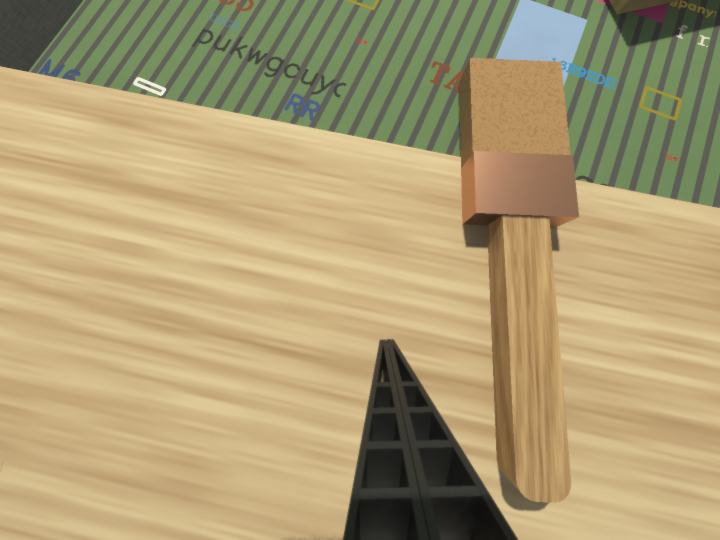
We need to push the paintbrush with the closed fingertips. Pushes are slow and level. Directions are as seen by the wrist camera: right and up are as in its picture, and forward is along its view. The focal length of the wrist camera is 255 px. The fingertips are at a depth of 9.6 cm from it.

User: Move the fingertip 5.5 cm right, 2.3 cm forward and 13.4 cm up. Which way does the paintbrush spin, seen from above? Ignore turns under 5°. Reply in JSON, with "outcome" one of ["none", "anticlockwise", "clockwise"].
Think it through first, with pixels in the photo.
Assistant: The push goes from (386, 350) to (499, 46).
In the photo, it goes mostly up.
The center of mass is at (516, 219).
The push's line passes left of the center of mass.
Pushing up, left of the center of mass, turns it clockwise.
Answer: {"outcome": "clockwise"}

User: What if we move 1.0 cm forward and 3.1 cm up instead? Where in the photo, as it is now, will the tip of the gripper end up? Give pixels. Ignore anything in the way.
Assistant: (383, 267)
